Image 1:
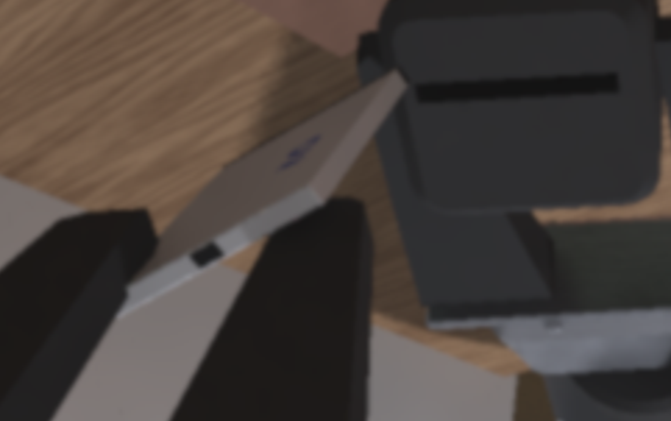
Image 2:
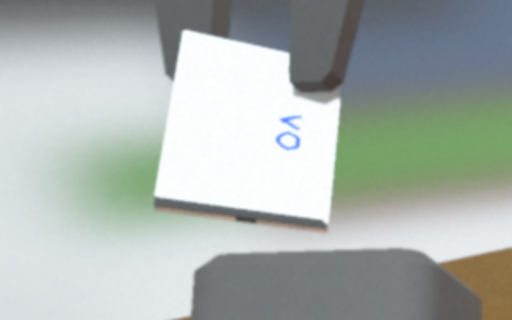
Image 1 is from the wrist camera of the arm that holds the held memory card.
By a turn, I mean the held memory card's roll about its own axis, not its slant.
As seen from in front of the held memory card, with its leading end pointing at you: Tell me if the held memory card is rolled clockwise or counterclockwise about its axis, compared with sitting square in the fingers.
clockwise
